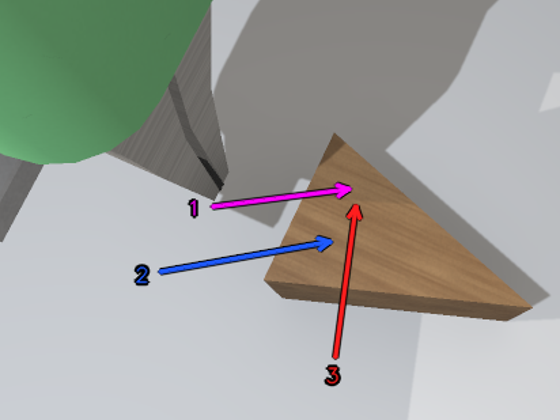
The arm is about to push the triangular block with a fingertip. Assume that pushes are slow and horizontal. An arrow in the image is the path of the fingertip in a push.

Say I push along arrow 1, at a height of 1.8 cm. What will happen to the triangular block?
It slides, and turns clockwise by about 15° (seen from above).
